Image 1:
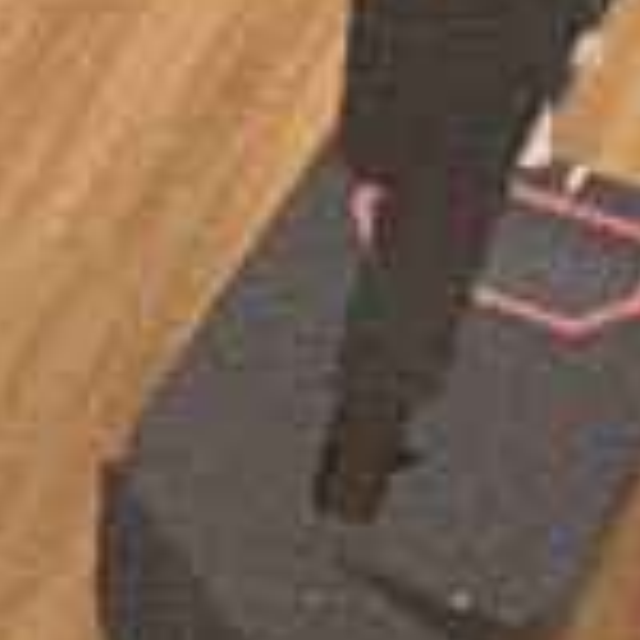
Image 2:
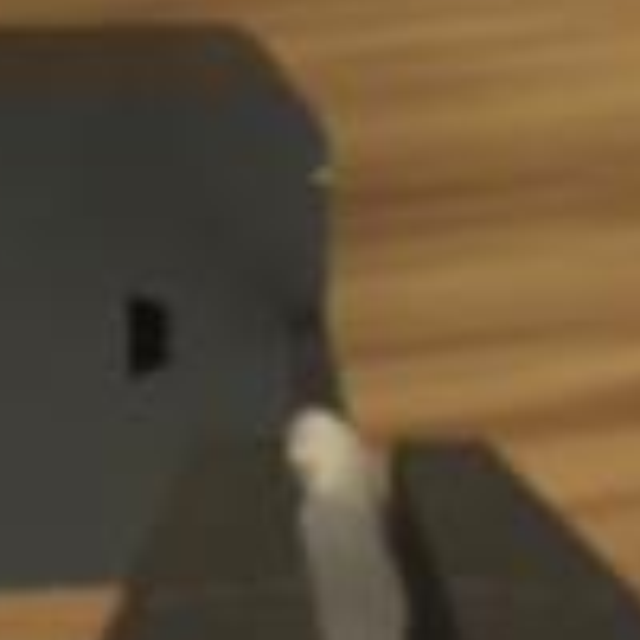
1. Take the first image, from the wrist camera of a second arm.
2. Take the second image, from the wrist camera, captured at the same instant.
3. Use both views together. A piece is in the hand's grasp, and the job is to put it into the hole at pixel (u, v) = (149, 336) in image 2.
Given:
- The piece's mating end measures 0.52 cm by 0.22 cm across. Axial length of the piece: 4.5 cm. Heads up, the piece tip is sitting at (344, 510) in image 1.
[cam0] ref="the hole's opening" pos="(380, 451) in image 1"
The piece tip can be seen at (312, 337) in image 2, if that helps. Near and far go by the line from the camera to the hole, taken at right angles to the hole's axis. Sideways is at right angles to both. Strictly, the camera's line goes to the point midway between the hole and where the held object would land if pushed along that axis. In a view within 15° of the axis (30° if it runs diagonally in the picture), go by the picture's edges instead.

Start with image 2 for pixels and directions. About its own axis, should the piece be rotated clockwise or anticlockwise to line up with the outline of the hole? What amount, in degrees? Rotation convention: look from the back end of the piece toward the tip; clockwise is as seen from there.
17° clockwise
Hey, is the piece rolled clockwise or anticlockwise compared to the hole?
anticlockwise
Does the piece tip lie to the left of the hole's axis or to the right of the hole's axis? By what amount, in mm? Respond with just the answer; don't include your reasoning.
9.6 mm right
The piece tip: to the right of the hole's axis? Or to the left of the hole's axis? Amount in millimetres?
9.6 mm right
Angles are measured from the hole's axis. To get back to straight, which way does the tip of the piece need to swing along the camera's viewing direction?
Toward the camera
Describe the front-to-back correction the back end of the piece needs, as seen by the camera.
Leaning away from the camera
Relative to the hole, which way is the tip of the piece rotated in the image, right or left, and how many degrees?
Right, 7 degrees
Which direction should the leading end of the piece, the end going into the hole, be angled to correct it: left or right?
left
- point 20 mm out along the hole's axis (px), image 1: (432, 256)
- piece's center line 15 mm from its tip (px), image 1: (394, 350)
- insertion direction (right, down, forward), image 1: [0.02, 0.66, 0.76]
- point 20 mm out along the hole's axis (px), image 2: (191, 437)
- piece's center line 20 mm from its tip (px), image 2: (327, 436)
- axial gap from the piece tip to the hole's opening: 3.3 mm
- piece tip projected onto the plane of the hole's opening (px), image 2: (303, 322)
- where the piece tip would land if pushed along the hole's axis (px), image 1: (336, 540)
